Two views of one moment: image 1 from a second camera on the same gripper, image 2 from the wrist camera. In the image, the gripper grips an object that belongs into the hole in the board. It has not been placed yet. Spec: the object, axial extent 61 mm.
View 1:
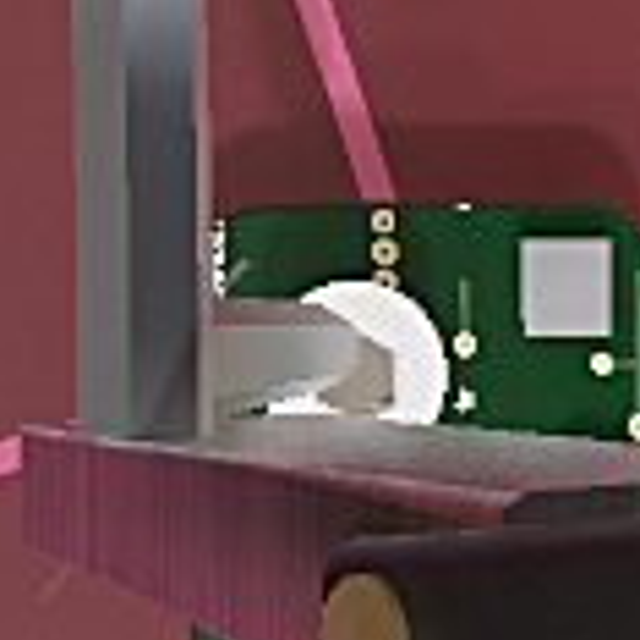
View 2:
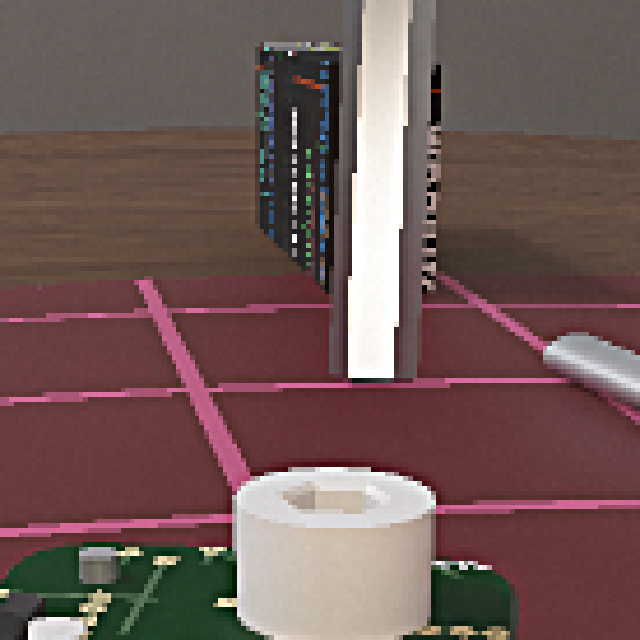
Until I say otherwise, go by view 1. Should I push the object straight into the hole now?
No. Swing the object's rear end 9° to the right, pivoting on its tip. Shift the object 3 mm to the right and 2 mm toward the bottom of the picture. Then guide it straight in.
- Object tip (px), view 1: [320, 348]
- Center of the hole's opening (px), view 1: [354, 375]
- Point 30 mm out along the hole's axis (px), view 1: [374, 392]
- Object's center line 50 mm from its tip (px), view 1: [182, 360]
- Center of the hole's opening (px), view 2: [335, 496]
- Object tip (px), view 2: [372, 380]
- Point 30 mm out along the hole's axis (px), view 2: [341, 83]
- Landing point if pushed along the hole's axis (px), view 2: [370, 486]
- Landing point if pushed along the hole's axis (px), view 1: [318, 345]
